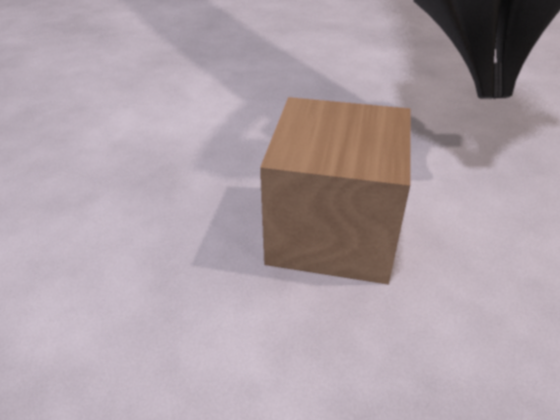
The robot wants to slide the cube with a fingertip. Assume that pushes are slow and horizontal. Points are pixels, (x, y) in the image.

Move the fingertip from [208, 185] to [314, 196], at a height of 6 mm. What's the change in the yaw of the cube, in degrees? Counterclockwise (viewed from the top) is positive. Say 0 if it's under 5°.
-30
